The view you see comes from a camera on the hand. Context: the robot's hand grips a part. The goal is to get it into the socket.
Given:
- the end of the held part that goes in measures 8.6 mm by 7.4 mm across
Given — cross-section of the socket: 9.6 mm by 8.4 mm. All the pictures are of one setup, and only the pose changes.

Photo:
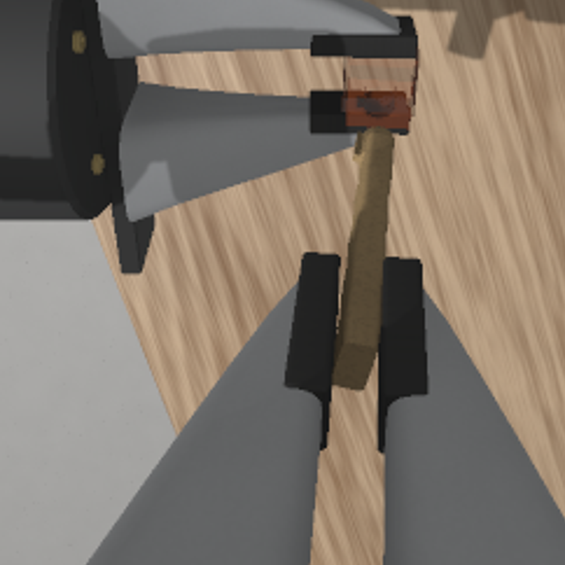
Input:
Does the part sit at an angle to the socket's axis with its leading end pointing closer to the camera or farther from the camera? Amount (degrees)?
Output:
0°
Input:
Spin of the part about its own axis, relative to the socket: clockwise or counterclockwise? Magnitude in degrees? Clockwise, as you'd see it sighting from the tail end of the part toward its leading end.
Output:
clockwise, 10°
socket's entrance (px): x=379, y=104
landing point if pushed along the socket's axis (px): x=379, y=96

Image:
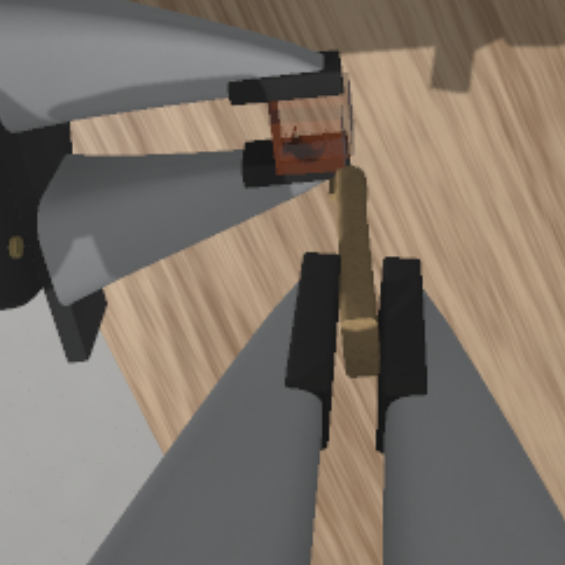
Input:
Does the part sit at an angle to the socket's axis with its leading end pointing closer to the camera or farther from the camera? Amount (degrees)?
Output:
farther, 9°
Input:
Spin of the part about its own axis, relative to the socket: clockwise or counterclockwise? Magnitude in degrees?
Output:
0°
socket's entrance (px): x=308, y=147
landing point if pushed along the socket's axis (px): x=350, y=172

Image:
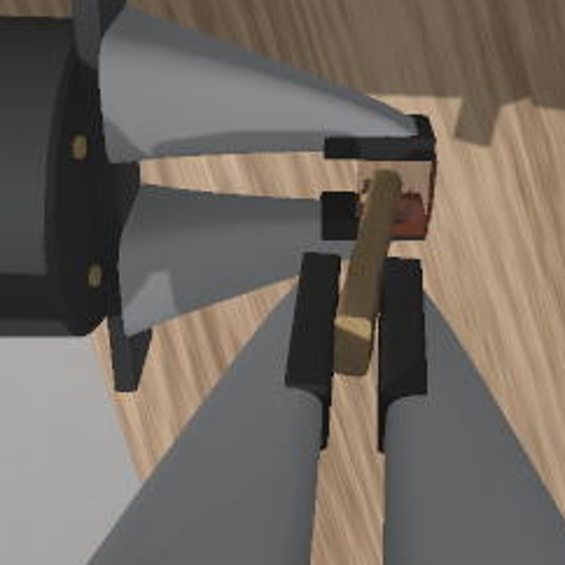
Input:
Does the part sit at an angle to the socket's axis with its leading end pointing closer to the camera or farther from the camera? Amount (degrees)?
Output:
farther, 8°
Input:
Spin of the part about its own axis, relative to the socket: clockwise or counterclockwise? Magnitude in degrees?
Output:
0°
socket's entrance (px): x=396, y=210
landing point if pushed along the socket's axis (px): x=386, y=182

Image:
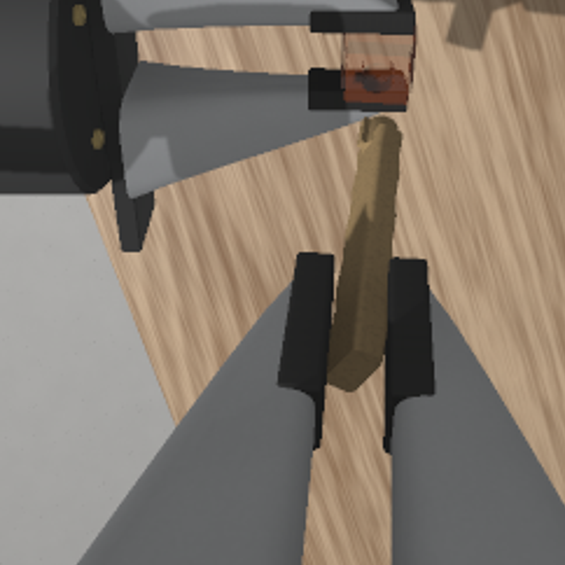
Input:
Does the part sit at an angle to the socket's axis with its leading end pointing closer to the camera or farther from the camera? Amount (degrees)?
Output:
closer, 4°
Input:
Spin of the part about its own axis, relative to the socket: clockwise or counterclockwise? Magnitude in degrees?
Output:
clockwise, 28°
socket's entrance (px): x=377, y=79
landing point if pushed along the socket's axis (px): x=382, y=77

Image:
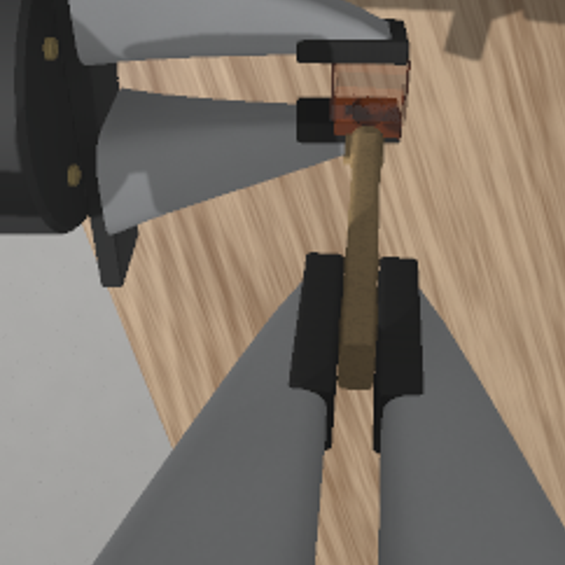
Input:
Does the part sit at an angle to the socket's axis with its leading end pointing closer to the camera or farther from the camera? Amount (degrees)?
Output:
0°
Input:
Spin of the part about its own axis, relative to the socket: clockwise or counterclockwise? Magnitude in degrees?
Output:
0°
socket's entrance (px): x=368, y=112
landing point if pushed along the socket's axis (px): x=368, y=112

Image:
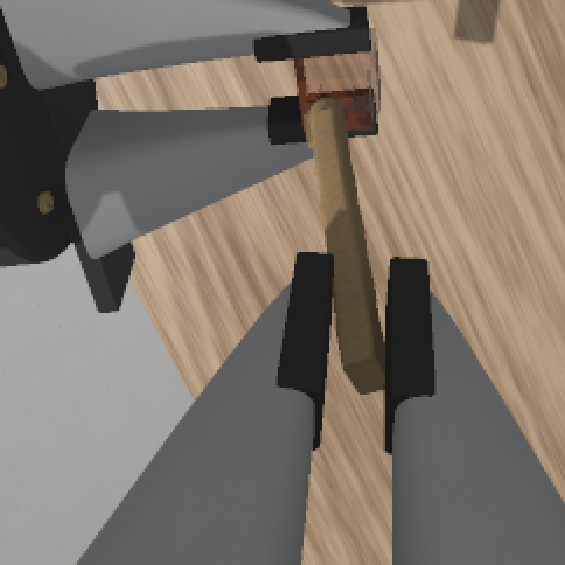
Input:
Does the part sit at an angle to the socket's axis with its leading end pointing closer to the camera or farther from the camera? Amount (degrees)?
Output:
closer, 9°
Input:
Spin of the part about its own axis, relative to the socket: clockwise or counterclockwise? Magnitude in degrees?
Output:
counterclockwise, 13°
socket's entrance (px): x=335, y=105
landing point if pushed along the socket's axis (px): x=328, y=95

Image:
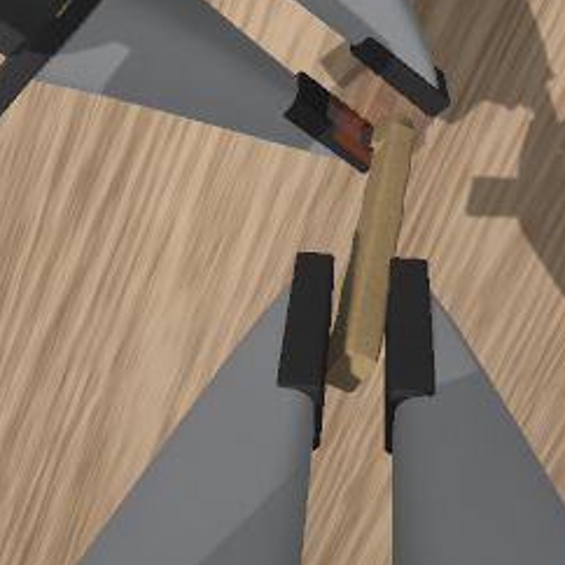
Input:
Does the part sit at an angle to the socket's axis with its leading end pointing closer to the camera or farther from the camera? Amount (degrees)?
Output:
closer, 4°
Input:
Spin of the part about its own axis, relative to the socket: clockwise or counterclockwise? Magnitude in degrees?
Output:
counterclockwise, 17°
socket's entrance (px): x=380, y=140
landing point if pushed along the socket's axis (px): x=397, y=125
